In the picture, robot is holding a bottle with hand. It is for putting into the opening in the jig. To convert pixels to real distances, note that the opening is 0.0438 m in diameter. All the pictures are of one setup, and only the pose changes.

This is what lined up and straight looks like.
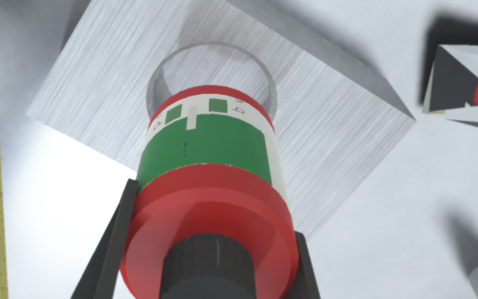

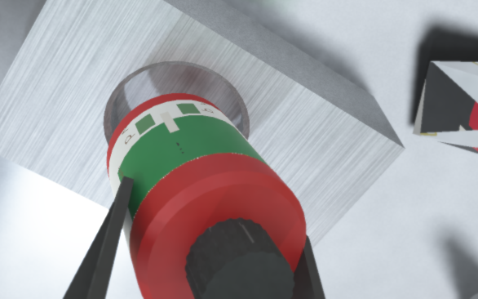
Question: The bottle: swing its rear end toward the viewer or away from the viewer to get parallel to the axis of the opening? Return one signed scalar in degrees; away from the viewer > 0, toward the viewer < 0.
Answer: +9.0
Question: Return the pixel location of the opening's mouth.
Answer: (176, 128)

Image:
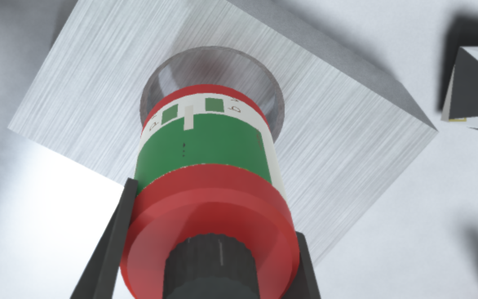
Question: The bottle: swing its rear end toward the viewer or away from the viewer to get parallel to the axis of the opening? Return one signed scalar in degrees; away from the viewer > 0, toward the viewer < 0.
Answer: -0.4
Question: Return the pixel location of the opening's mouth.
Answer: (212, 113)

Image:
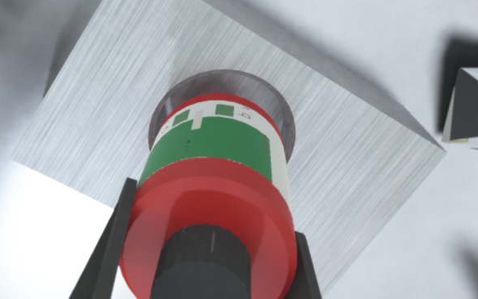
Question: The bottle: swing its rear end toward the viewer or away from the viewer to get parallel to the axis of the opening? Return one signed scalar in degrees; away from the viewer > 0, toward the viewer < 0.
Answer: +3.3
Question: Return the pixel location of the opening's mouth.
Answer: (222, 138)

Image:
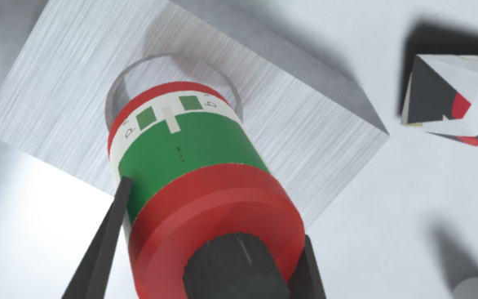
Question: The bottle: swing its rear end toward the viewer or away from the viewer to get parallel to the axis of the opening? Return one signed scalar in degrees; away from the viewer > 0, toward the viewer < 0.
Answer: -0.2
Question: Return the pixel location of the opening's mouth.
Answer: (174, 116)

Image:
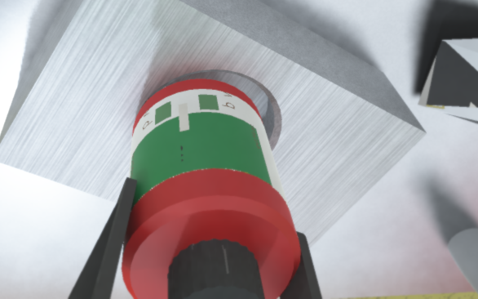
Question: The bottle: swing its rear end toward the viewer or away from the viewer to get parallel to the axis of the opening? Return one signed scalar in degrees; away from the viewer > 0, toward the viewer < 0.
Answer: +5.1
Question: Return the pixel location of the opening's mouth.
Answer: (209, 131)

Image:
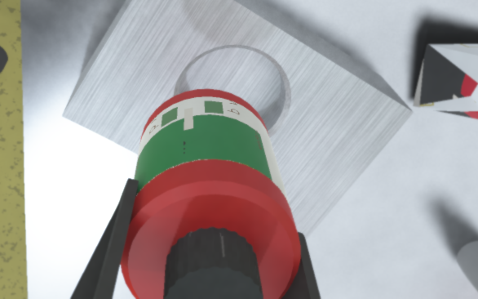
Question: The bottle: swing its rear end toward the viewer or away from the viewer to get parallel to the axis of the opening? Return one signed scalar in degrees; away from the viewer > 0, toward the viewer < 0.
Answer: +2.0
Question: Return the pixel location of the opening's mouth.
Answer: (232, 100)

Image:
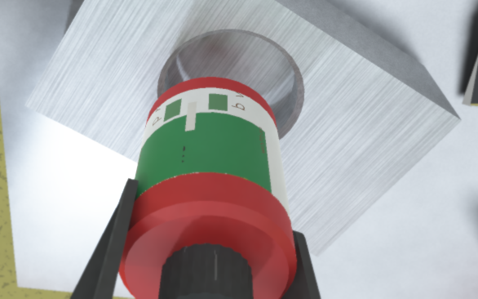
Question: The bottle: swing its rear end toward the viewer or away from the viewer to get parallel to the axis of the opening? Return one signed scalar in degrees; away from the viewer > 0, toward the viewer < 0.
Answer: -1.8
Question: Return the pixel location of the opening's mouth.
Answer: (230, 96)
